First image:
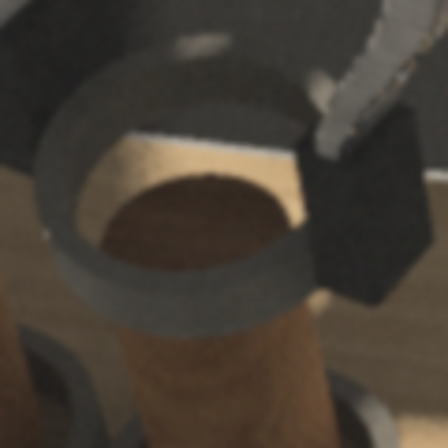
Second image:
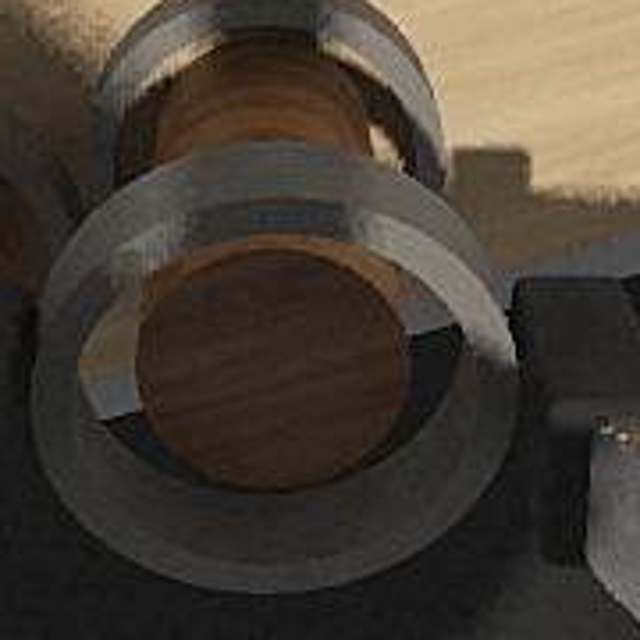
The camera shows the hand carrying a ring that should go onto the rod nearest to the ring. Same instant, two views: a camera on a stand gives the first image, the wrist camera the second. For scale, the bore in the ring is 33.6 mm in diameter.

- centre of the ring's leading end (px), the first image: (209, 208)
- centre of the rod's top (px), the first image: (196, 243)
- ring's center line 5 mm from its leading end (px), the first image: (201, 183)
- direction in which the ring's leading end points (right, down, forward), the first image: [0.06, 0.54, 0.84]
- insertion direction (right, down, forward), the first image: [0.04, 0.62, 0.78]
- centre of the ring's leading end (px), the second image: (269, 343)
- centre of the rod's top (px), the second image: (272, 371)
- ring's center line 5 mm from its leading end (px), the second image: (272, 377)
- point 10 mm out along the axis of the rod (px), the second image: (275, 431)
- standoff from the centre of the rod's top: 2.2 mm
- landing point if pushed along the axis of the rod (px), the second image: (269, 331)
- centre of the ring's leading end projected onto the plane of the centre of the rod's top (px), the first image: (212, 220)
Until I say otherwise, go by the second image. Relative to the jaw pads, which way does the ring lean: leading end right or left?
left
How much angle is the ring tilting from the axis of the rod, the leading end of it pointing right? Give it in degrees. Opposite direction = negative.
-2
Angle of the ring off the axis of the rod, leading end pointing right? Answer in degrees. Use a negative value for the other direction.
-2
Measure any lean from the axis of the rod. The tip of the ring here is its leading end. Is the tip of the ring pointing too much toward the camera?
Yes
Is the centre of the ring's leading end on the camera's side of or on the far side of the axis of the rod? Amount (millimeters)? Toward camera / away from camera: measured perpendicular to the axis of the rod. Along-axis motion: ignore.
camera's side, 4.1 mm
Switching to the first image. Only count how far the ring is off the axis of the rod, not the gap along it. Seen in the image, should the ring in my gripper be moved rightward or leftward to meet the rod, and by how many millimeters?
Leftward, 2.6 mm
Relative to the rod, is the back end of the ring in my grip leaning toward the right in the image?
No
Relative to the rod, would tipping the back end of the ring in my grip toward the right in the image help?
Yes
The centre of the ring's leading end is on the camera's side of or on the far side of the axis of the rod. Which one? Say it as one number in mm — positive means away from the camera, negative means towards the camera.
3.1
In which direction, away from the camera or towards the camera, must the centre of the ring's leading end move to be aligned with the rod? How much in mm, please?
towards, 3.1 mm
